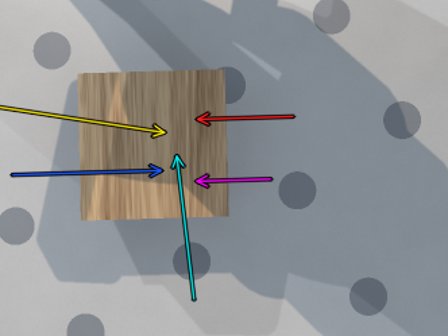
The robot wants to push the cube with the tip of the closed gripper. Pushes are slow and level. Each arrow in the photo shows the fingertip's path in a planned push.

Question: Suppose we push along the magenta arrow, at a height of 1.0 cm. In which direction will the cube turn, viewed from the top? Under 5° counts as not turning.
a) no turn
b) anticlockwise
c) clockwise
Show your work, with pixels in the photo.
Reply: The push goes from [270, 179] to [196, 181].
In the photo, it goes mostly left.
The center of mass is at [160, 145]. Projected to the push's height, it's at [164, 146].
The push's line passes below the center of mass.
Pushing left, below the center of mass, turns it clockwise.
Answer: c
